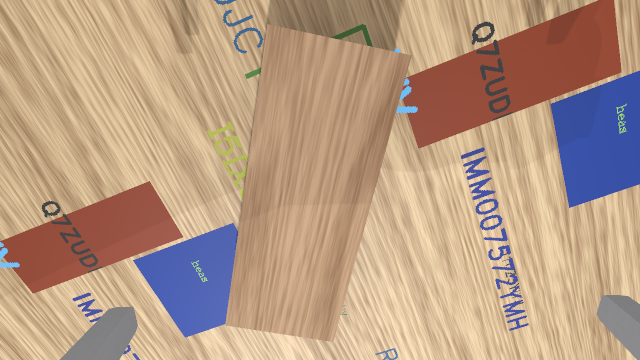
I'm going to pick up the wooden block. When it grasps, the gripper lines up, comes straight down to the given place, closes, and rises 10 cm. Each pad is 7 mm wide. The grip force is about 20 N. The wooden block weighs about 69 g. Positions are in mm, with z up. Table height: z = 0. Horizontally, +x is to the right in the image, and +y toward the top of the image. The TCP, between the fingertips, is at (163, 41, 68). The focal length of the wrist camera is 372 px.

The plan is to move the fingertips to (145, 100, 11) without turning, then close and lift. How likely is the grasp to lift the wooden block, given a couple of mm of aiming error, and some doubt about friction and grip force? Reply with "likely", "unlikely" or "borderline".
borderline

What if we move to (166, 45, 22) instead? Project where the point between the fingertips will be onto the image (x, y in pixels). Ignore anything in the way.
(360, 210)

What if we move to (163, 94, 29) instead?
(358, 64)

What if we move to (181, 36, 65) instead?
(437, 315)
